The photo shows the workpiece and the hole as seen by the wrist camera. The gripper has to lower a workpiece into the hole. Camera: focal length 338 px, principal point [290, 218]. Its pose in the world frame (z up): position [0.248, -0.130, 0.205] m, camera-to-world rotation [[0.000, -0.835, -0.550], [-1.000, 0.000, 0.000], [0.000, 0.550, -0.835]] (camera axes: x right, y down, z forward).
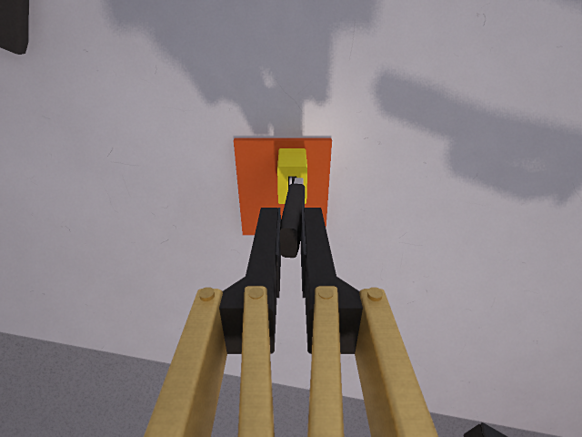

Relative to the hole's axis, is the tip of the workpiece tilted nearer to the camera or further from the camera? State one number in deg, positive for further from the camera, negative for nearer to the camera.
-0.5

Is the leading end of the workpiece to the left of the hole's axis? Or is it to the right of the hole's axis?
right

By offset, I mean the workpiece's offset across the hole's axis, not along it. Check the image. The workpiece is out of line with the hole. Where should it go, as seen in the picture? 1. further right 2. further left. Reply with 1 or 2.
2

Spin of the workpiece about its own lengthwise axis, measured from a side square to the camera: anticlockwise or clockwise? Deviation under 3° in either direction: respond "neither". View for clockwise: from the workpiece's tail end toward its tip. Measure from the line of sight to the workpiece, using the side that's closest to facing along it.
anticlockwise

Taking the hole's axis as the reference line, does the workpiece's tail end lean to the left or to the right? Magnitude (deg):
left, 6.2°

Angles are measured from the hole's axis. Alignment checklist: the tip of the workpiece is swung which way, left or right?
right

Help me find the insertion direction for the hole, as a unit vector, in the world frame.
[0.00, 0.00, -1.00]

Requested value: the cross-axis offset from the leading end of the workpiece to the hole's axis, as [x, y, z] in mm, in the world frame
[-4.2, 3.5, 0.0]

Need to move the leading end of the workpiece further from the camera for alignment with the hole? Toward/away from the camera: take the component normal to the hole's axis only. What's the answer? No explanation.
yes

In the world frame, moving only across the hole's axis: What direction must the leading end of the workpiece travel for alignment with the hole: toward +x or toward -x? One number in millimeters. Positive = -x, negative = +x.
4.2

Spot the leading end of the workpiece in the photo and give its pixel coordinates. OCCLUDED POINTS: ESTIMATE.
[298, 187]

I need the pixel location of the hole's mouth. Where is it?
[292, 185]

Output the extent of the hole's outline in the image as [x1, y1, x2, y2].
[288, 176, 296, 195]

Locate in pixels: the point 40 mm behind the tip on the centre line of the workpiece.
[291, 230]

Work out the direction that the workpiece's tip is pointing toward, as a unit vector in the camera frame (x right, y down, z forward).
[0.11, -0.56, 0.82]

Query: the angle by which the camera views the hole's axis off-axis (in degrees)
27.9°

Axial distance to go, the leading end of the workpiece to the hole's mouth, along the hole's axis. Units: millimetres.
9.9 mm

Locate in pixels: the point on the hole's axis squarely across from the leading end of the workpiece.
[292, 194]

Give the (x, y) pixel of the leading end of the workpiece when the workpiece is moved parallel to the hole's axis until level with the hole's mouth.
[298, 179]
